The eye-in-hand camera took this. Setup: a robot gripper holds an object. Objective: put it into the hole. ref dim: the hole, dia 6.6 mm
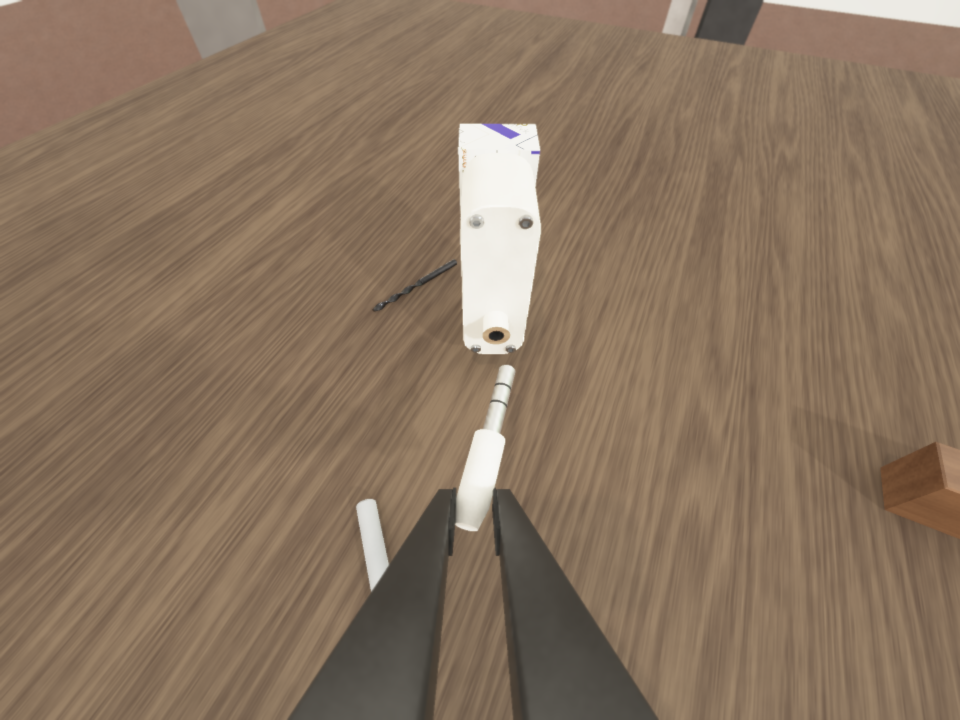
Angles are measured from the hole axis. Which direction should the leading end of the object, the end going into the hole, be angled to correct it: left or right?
left
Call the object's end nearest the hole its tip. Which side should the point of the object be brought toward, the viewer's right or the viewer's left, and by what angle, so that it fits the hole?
The viewer's left, 14°
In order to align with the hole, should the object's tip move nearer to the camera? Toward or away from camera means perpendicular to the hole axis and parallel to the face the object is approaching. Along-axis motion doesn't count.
yes
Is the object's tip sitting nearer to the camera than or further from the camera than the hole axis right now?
further
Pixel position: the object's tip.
(507, 368)
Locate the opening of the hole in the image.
(496, 335)
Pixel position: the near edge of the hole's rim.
(496, 330)
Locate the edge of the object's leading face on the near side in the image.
(507, 364)
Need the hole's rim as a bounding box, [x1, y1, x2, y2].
[488, 330, 504, 340]
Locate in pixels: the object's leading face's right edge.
(513, 369)
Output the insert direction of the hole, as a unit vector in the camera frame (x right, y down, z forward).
[0.00, -0.81, 0.59]
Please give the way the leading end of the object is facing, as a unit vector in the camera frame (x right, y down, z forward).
[0.25, -0.79, 0.57]
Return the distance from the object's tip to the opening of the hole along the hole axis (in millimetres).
15.6 mm
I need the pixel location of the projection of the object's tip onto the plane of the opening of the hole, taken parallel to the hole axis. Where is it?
(506, 337)
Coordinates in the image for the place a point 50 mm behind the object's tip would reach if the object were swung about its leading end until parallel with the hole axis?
(514, 498)
